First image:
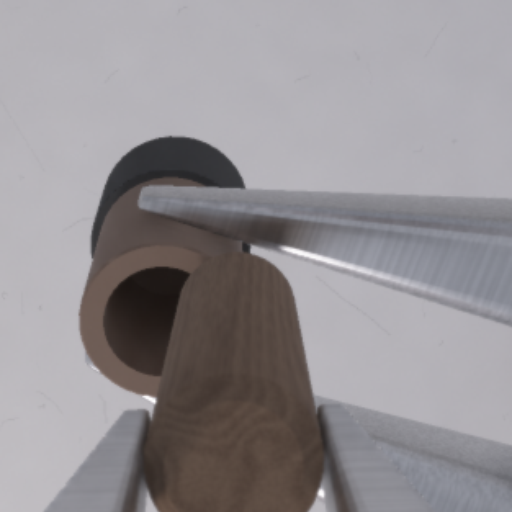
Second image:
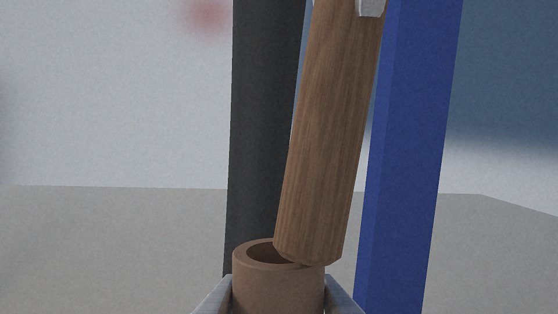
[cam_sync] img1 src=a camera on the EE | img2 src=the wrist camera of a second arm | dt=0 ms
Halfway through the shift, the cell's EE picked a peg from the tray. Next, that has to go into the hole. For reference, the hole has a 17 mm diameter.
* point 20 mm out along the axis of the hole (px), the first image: (155, 383)
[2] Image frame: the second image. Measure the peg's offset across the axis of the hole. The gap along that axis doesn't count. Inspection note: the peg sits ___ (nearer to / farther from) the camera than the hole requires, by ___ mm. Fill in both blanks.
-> Nearer to, 9.0 mm
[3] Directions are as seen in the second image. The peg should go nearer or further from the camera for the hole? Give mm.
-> Further, 9.0 mm.
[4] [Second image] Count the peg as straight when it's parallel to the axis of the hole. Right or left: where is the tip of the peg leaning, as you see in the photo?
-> left
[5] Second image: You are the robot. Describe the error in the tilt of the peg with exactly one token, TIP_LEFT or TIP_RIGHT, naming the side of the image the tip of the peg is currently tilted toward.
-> TIP_LEFT
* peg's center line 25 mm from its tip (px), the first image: (236, 351)
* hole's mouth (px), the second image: (278, 251)
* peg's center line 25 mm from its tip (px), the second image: (323, 154)
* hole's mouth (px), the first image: (162, 322)
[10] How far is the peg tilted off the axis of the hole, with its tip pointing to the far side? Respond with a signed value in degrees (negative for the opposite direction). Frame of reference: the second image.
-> -5
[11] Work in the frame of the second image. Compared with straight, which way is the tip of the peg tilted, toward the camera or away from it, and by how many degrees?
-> Toward the camera, 5°
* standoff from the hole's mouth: 2.0 mm
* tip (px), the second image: (305, 257)
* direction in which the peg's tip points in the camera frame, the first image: [-0.02, -0.04, 1.00]
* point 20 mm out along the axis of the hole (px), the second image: (279, 176)
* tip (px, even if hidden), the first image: (237, 307)
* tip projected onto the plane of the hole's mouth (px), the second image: (305, 265)
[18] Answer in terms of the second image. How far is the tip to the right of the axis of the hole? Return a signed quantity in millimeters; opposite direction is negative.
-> 6.7
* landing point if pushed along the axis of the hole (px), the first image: (236, 302)
